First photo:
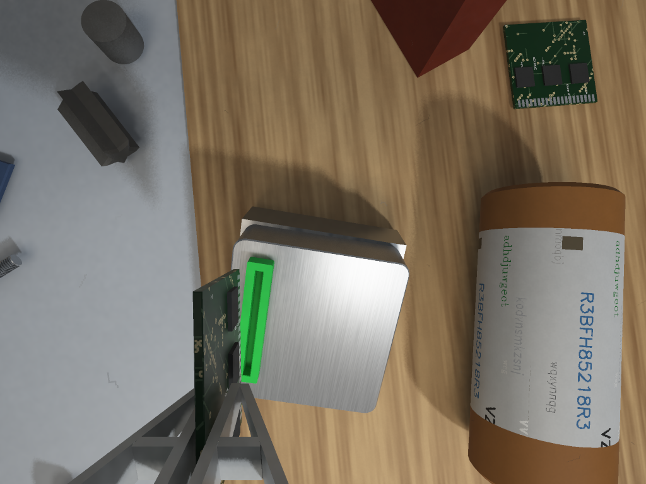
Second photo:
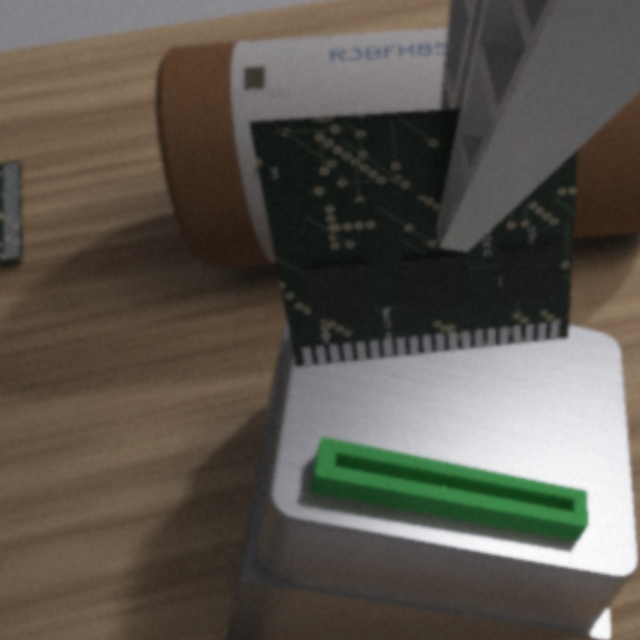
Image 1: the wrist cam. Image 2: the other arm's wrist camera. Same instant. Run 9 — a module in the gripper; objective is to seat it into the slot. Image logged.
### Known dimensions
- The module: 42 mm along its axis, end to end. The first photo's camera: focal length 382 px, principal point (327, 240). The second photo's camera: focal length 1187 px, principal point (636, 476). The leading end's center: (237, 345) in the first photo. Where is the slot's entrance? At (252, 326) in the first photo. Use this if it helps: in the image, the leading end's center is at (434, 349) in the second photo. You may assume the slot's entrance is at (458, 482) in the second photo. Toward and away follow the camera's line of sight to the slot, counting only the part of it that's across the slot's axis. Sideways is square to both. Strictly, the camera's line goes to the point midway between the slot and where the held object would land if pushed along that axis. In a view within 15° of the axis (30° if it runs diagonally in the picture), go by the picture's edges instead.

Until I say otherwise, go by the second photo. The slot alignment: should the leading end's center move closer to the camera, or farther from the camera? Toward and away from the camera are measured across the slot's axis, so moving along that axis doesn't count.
farther
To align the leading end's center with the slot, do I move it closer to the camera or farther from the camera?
farther
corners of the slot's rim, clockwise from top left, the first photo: (254, 270), (263, 272), (249, 376), (242, 375)
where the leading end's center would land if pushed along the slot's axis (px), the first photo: (257, 295)
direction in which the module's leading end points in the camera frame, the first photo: [-0.08, -0.02, 1.00]
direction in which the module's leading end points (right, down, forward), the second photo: [-0.08, 0.65, 0.76]
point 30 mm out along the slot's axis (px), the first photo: (232, 380)
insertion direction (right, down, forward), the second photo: [-0.38, 0.59, 0.71]
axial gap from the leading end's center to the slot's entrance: 31 mm
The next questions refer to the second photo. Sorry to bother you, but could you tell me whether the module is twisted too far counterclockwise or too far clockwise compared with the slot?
Counterclockwise
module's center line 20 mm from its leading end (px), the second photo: (428, 248)
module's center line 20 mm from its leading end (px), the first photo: (224, 370)
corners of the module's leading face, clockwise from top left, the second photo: (297, 360), (565, 332), (567, 339), (297, 367)
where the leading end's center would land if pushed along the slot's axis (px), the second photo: (389, 467)
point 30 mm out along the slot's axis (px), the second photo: (509, 372)
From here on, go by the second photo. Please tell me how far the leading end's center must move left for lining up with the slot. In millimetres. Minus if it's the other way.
-12
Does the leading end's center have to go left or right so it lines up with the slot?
right
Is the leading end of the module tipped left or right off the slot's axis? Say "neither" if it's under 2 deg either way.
right
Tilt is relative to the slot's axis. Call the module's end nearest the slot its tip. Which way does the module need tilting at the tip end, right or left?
Left
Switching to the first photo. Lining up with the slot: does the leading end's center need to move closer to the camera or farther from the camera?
farther
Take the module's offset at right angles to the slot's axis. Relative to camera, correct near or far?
Far
